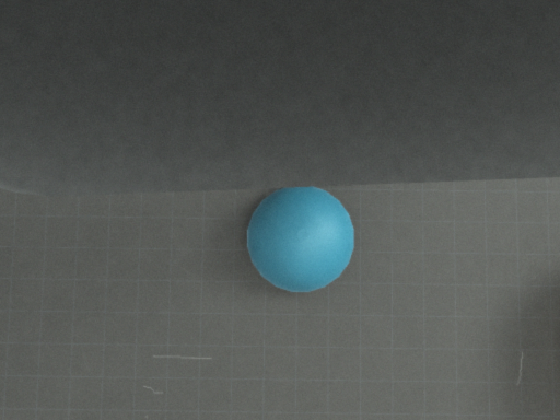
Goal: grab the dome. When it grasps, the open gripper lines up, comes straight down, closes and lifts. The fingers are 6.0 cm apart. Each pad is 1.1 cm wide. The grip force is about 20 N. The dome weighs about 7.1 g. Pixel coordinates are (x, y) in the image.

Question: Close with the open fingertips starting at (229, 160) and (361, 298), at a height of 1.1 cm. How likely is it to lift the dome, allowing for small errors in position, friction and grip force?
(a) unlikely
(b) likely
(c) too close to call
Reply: c
